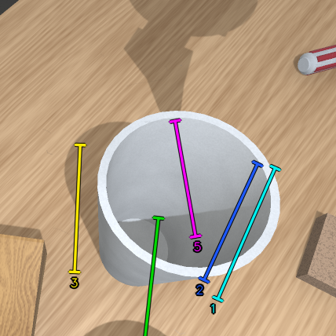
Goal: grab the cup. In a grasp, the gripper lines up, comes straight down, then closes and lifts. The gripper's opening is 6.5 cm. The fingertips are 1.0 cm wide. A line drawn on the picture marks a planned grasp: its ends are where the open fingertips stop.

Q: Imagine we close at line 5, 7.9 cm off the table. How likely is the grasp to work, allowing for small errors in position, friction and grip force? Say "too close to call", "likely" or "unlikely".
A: likely
